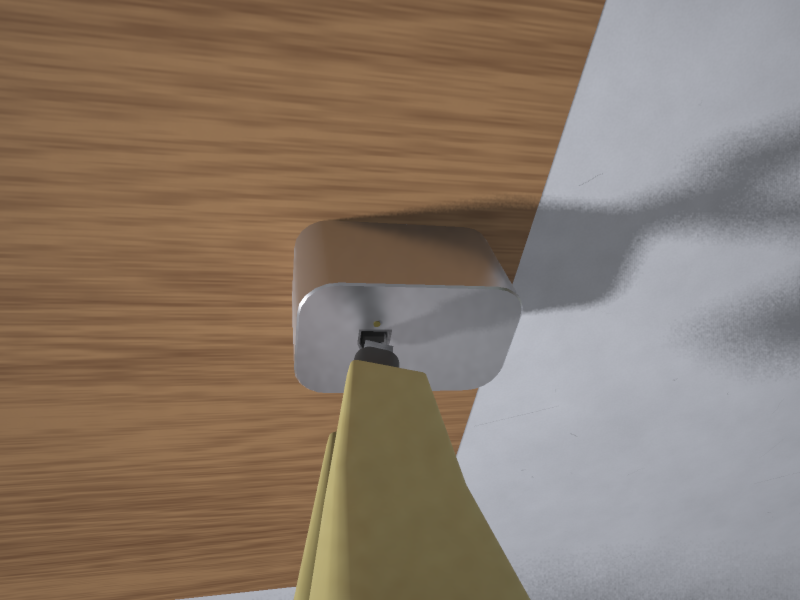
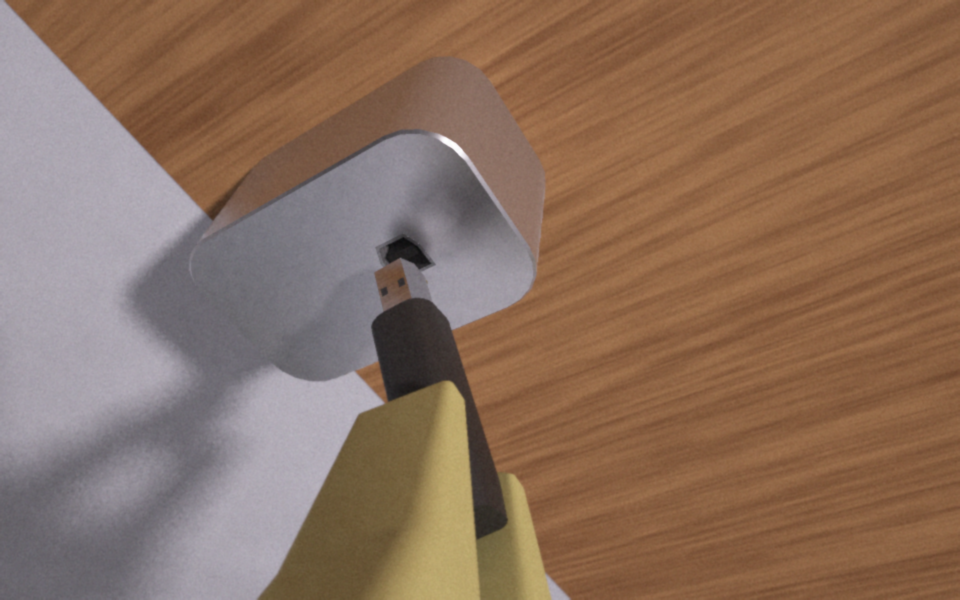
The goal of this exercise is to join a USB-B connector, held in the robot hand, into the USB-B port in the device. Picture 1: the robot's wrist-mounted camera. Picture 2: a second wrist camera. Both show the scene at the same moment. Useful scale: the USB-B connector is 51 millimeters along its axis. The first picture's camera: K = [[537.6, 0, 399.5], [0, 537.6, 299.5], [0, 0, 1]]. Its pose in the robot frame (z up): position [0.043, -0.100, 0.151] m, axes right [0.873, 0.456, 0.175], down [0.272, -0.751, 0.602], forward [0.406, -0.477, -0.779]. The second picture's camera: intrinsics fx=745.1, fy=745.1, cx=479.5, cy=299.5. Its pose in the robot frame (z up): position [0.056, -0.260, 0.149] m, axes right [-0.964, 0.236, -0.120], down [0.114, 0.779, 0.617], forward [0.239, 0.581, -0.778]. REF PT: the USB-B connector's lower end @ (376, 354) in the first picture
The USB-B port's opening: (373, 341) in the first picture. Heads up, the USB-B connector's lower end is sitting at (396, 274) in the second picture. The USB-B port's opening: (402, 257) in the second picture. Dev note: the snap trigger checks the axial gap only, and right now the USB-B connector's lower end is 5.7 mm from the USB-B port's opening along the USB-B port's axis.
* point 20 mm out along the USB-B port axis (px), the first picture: (384, 391)
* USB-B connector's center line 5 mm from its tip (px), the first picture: (375, 360)
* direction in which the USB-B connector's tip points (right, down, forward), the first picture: [0.00, -0.26, 0.97]
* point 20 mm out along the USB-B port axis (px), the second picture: (379, 324)
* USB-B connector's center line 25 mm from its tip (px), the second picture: (426, 383)
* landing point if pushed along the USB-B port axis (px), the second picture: (402, 257)
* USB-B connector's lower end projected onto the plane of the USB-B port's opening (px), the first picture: (373, 341)
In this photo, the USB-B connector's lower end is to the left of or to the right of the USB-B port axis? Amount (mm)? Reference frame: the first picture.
0.0 mm
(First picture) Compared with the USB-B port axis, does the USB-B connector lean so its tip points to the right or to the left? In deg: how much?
right, 6°
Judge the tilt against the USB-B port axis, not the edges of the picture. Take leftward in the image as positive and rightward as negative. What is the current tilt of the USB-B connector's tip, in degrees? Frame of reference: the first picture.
-6°
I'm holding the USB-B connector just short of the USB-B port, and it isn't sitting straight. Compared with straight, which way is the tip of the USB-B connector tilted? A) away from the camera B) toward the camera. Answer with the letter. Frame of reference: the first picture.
A
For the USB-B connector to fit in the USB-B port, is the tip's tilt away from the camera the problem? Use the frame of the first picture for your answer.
Yes
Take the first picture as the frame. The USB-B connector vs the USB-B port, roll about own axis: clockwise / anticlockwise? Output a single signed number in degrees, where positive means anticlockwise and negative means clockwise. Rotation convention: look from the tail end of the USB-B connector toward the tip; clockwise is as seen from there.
-7
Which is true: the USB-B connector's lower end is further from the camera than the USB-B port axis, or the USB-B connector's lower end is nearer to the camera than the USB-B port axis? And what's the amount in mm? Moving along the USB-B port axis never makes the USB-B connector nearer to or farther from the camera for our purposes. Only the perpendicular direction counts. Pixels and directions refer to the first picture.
0.0 mm
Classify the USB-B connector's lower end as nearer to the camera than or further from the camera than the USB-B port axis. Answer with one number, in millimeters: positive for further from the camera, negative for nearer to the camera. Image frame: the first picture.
0.0
